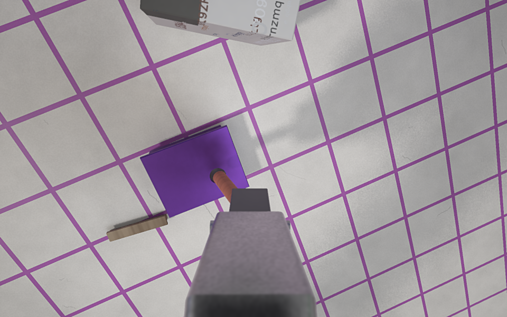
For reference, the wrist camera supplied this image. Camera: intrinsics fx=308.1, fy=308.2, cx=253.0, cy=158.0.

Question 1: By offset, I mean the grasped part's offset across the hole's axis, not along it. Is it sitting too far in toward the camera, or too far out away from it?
Too far in toward the camera
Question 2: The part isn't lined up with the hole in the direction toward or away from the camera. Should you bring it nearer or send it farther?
Farther
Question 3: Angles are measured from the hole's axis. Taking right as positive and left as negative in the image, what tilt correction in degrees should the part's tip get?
11°
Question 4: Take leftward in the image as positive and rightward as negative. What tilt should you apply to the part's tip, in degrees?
-11°
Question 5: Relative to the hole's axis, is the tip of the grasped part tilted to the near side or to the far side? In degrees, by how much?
4 deg to the near side
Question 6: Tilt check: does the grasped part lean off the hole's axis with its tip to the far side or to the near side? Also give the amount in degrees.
4 deg to the near side
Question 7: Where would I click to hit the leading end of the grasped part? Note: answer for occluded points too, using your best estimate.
(219, 177)
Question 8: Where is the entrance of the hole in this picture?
(217, 175)
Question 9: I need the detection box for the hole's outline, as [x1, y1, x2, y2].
[209, 168, 226, 183]
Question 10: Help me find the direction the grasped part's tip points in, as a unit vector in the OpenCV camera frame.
[-0.39, -0.32, 0.86]
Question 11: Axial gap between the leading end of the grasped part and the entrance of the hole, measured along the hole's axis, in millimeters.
14 mm
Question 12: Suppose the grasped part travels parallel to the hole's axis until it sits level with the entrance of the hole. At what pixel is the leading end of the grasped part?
(217, 169)
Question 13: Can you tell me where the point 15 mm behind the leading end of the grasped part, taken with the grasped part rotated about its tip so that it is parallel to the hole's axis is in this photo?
(222, 186)
